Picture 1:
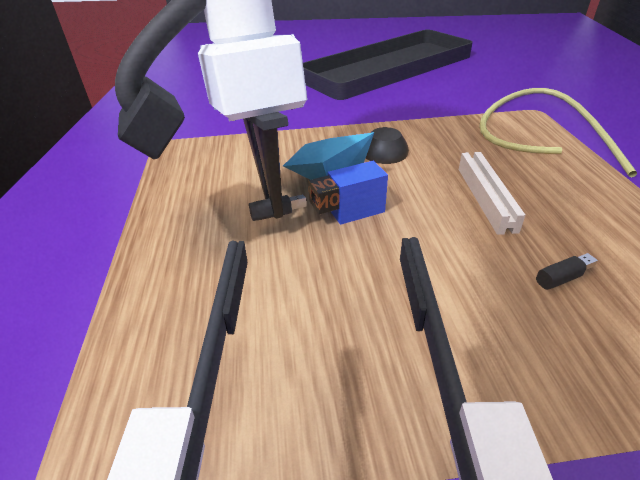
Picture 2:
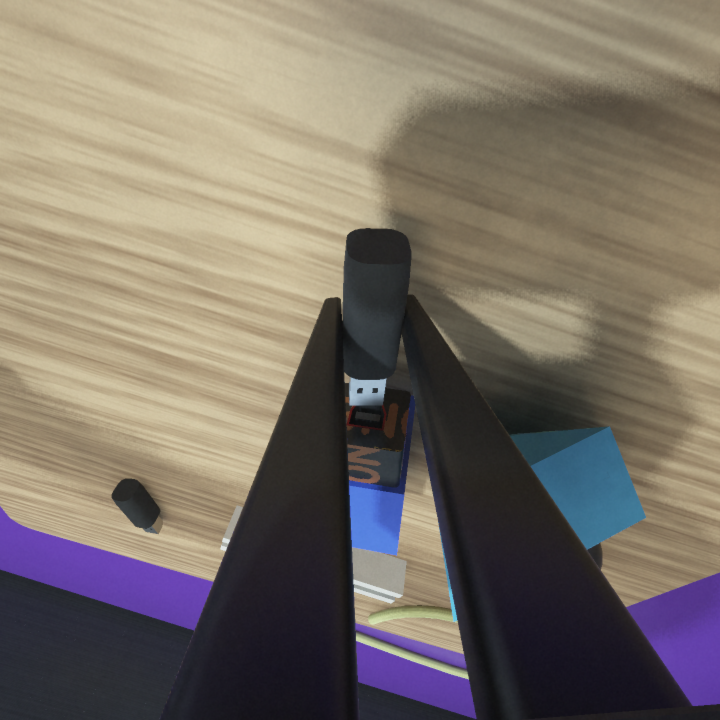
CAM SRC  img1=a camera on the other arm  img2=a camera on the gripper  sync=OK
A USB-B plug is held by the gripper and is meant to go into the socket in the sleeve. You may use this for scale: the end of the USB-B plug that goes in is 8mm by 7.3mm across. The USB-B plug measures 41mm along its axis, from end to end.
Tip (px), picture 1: (305, 200)
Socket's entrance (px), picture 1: (313, 197)
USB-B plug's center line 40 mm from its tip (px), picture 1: (252, 211)
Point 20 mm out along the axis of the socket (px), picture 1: (288, 203)
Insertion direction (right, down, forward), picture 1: [0.92, -0.27, 0.28]
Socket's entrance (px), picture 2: (367, 414)
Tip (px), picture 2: (365, 394)
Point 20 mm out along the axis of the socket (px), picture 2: (368, 358)
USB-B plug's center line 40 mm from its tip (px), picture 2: (378, 251)
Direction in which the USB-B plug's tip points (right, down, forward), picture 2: [-0.05, 0.71, 0.71]
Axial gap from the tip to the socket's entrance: 7.1 mm
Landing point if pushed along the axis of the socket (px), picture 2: (365, 412)
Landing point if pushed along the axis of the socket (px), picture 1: (314, 198)
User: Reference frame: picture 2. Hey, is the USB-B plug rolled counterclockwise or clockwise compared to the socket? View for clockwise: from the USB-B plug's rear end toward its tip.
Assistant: Counterclockwise
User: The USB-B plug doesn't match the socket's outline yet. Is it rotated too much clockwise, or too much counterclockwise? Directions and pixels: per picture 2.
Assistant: It's rotated too much counterclockwise.
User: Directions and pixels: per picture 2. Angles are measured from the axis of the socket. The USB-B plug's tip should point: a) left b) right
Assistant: b
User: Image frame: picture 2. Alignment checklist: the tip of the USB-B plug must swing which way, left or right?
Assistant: right
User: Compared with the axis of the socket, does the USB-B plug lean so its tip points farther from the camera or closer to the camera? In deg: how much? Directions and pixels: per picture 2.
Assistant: Farther, 1 degree
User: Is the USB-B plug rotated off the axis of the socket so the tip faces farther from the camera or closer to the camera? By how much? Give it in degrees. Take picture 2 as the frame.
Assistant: Farther, 1 degree
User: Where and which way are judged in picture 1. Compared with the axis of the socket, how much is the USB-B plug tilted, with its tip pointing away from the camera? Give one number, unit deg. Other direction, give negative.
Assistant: -3
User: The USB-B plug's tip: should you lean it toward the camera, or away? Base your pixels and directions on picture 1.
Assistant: away
